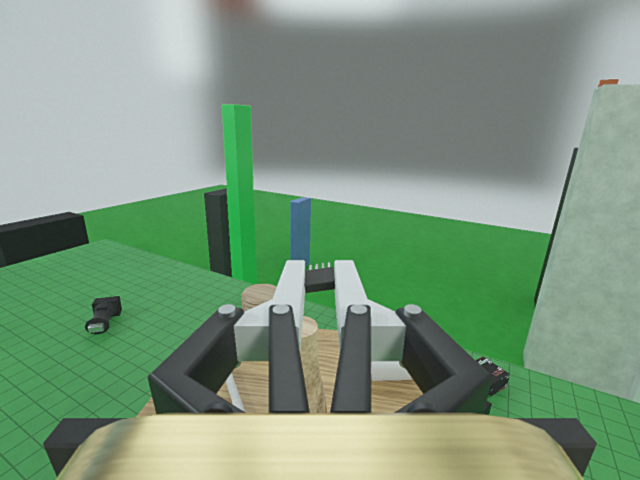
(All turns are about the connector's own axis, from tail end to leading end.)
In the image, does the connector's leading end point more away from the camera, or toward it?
away
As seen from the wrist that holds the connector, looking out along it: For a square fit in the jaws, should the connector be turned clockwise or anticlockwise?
clockwise
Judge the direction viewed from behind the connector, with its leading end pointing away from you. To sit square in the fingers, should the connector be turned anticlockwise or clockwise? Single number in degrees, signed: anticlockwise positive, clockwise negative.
-9
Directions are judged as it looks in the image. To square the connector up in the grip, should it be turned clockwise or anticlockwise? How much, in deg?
clockwise, 9 deg
